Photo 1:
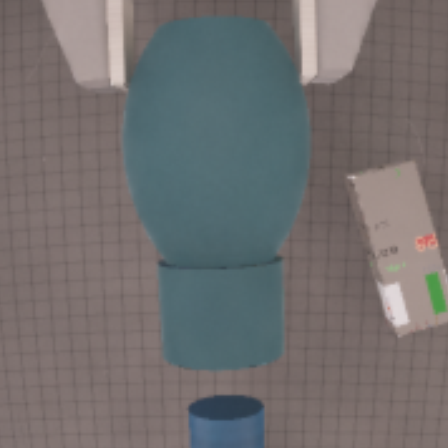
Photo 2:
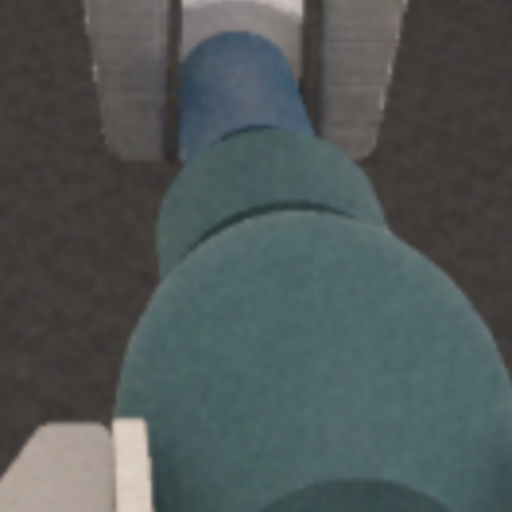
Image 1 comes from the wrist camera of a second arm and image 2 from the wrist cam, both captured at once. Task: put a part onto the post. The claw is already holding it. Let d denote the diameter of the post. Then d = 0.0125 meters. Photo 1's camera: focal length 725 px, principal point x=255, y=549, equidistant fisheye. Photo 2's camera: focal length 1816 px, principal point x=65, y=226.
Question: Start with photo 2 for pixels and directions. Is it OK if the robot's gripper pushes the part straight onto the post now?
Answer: Yes. It's lined up and straight, so guide it straight on.
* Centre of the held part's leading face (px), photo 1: x=223, y=353
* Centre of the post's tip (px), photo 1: x=225, y=406
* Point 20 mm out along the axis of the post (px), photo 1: x=220, y=287
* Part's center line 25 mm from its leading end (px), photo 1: x=218, y=199
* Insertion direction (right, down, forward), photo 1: [0.02, 0.86, 0.52]
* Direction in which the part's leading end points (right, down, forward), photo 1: [0.02, 0.86, 0.51]
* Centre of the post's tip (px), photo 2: x=258, y=189
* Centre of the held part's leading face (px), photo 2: x=268, y=233
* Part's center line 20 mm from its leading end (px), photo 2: x=292, y=341
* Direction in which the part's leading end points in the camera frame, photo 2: [0.01, -0.41, 0.91]
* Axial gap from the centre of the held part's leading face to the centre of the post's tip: 9.1 mm
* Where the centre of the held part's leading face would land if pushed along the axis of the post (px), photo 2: x=258, y=192
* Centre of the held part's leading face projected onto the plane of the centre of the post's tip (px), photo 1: x=225, y=406
